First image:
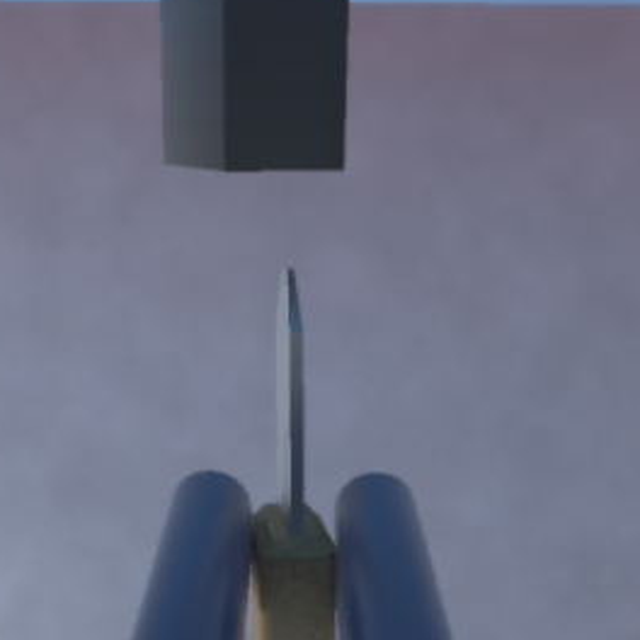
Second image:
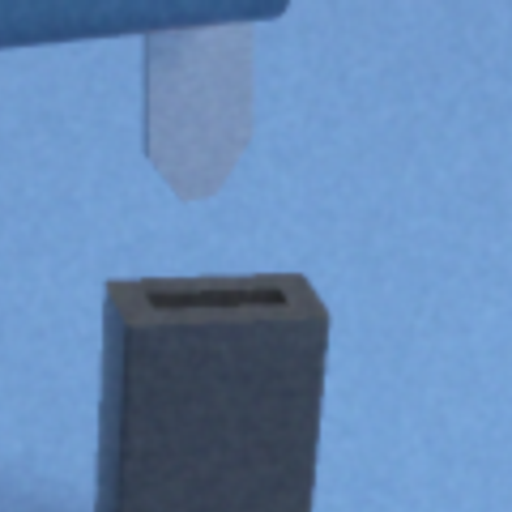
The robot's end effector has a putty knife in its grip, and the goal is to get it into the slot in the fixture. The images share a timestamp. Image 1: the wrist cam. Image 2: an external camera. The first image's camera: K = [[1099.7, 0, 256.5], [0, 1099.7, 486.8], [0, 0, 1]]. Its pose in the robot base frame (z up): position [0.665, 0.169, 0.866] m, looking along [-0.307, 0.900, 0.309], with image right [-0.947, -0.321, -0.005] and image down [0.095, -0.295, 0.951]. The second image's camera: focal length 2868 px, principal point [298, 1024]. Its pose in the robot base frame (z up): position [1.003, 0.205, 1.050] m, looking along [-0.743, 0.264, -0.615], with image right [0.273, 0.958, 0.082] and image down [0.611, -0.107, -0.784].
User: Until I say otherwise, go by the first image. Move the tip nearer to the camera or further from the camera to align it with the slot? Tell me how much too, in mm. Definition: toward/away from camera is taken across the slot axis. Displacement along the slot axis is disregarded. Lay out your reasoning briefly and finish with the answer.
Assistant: The first image: tip at [288, 268], slot at [247, 167]
The second image: tip at [197, 198], slot at [217, 298]
Let g be the gap along the axis, d the offset away from the first image's camera, and s the offset to the right in the first image
s ≈ 5.8 mm
In the first image it looks 13.5 mm out along the axis: 1.0 g - 0.03 d = 13.5
In the second image it looks -3.9 mm across the axis (right is positive): 0.81 d - 0.58 s = -3.9
Solving: g = 13.5 mm, d = -0.7 mm
So: 0.7 mm further

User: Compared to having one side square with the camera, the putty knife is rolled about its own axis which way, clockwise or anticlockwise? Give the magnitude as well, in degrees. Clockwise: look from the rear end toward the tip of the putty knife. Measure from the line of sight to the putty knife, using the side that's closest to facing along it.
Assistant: 7° clockwise

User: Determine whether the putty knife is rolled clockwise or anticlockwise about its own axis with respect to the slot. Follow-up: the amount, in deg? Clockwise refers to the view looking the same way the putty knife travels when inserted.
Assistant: 14° anticlockwise

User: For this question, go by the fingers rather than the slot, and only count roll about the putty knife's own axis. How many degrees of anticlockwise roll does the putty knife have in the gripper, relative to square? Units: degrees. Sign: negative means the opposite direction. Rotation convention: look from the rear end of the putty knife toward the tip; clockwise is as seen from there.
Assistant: -7

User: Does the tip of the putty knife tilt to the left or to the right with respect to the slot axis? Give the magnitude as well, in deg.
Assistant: 1° left

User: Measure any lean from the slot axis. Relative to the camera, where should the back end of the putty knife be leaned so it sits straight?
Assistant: Away from the camera

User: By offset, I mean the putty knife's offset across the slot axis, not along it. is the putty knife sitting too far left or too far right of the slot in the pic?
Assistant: too far right

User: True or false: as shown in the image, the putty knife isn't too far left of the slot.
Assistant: True
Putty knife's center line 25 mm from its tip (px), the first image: [289, 442]
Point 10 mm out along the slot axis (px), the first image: [247, 241]
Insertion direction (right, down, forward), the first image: [0.01, -0.95, -0.31]
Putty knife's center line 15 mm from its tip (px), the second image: [198, 98]
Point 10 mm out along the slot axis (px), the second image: [221, 234]
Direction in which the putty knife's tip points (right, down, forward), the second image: [-0.03, 0.78, 0.63]
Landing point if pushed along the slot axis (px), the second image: [192, 284]
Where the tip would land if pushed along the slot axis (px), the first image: [289, 167]

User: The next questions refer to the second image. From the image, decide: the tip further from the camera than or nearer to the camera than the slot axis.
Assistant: Further

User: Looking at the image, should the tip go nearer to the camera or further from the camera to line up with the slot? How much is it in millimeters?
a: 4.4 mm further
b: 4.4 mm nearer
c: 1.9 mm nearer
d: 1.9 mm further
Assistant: b
